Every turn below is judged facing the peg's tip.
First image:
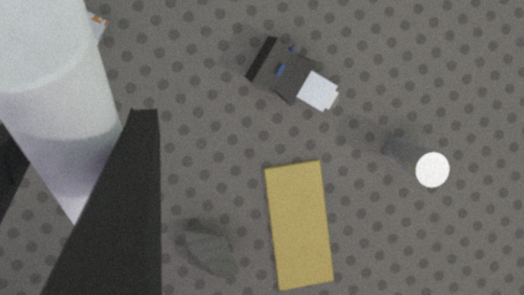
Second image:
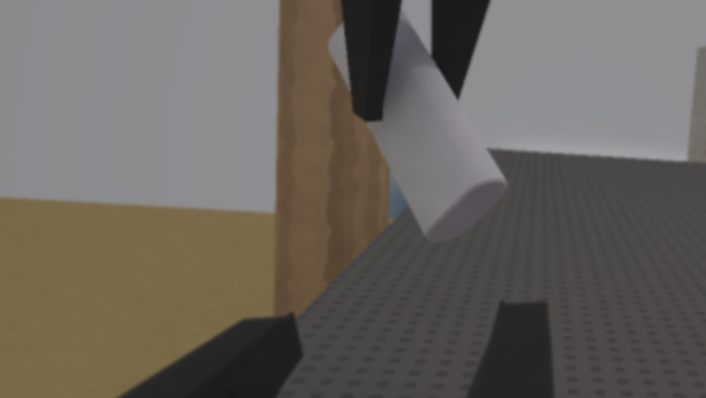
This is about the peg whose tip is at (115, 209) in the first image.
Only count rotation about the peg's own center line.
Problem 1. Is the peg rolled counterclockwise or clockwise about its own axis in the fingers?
Clockwise
